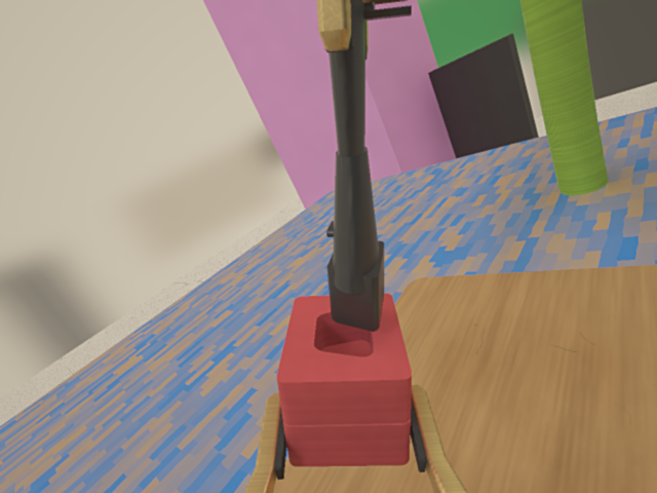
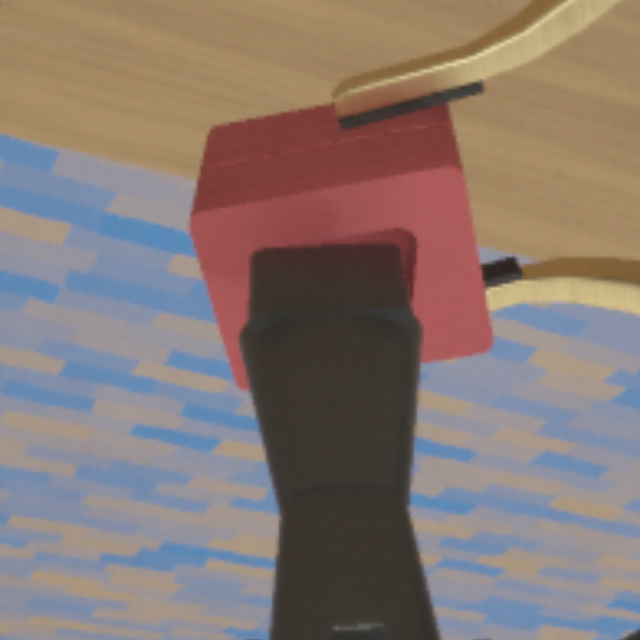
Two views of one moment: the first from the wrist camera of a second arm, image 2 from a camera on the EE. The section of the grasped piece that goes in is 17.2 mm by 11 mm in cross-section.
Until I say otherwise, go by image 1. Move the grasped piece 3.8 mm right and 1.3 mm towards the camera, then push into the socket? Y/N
No. That move goes the wrong way. Swing the grasped piece's rear end 3° away from the camera, pivoting on its tip. Twist it 10° counterclockwise, as seen from its rear end. Move the grasped piece 3.8 mm left and 1.3 mm towards the camera. Then push it straight in.
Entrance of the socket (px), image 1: (343, 330)
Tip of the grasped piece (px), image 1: (358, 307)
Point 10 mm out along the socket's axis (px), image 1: (340, 292)
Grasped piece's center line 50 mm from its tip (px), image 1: (348, 66)
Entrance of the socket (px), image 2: (344, 285)
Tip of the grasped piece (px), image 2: (326, 283)
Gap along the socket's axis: 5.0 mm
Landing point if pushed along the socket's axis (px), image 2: (326, 260)
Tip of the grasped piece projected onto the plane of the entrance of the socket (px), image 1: (359, 326)
